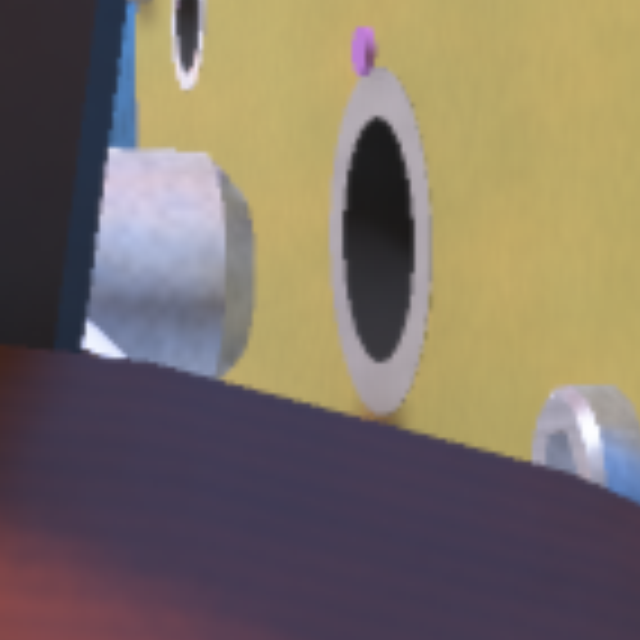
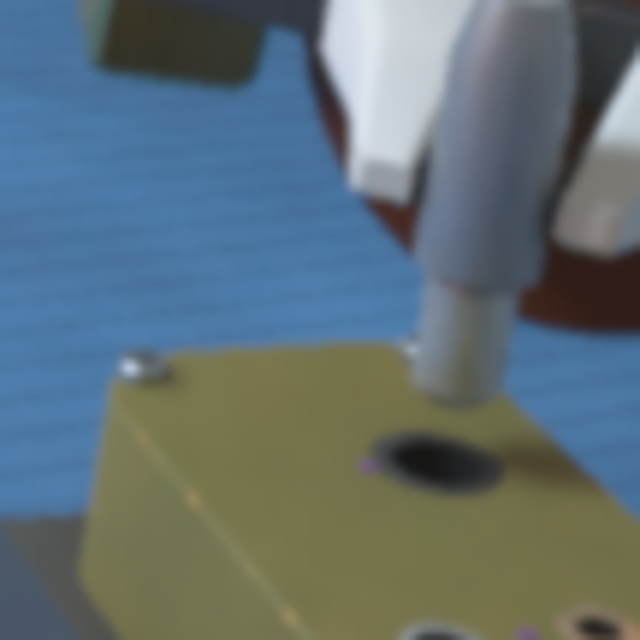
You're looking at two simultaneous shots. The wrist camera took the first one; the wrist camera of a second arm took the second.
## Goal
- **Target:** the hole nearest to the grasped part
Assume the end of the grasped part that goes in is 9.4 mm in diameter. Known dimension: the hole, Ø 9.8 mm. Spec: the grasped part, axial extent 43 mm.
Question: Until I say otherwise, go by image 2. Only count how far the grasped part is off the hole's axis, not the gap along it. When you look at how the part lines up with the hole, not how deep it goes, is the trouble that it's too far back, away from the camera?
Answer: Yes

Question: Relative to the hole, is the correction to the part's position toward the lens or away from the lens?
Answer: Toward the lens

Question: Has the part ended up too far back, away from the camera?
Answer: Yes
